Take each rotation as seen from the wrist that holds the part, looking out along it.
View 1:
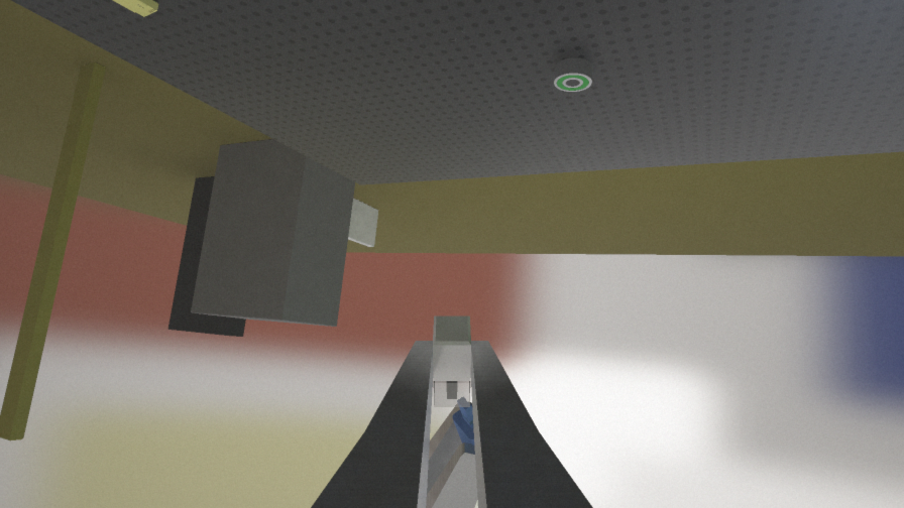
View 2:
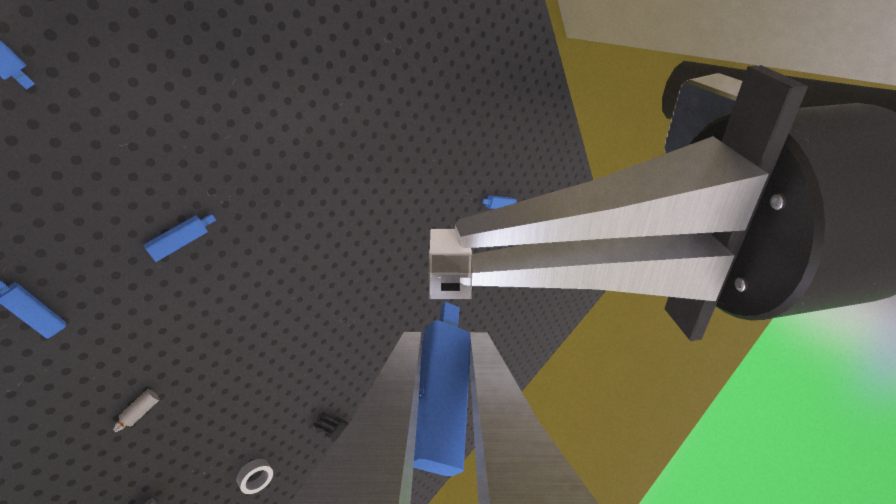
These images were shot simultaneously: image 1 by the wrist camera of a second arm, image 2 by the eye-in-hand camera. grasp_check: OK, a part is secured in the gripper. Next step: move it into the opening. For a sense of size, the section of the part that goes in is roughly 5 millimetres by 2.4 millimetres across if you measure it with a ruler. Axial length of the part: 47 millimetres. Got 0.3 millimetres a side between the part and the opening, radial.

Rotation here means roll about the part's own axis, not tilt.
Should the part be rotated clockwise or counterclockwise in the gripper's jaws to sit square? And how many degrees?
Counterclockwise, 30.7°
